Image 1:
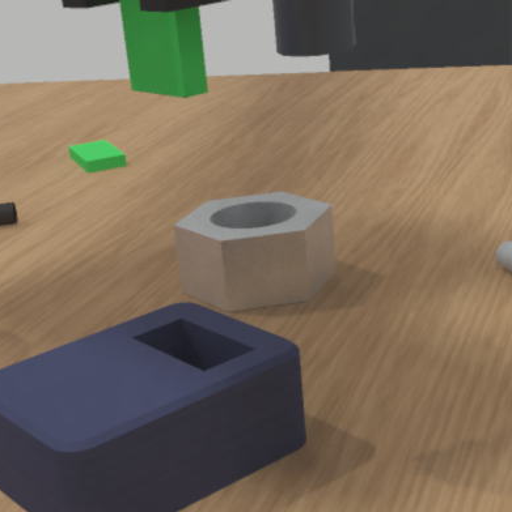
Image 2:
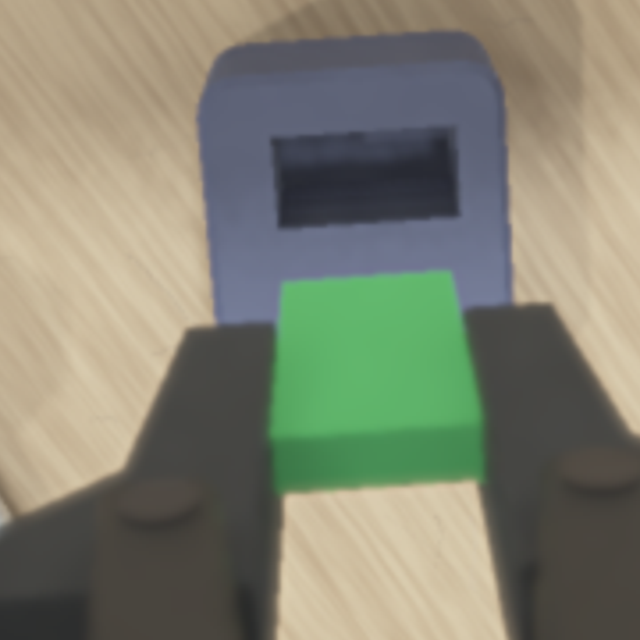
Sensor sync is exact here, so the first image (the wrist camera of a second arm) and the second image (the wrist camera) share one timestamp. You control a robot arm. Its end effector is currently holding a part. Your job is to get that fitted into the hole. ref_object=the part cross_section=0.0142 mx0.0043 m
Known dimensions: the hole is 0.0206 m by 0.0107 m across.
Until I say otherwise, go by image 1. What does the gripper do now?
It's lined up and straight, so push it straight in.
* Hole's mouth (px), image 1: (191, 343)
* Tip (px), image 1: (168, 91)
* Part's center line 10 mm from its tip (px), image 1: (160, 23)
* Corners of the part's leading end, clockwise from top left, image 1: (131, 90), (153, 85), (208, 92), (185, 98)
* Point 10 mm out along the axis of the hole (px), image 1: (185, 287)
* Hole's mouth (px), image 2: (366, 177)
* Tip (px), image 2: (368, 300)
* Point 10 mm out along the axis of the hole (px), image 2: (369, 206)
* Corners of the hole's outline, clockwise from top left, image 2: (270, 137), (456, 125), (461, 217), (277, 230)
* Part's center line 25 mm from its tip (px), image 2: (377, 435)
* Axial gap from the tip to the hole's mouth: 41.4 mm
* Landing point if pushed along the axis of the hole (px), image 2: (358, 161)
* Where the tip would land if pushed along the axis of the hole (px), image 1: (198, 338)
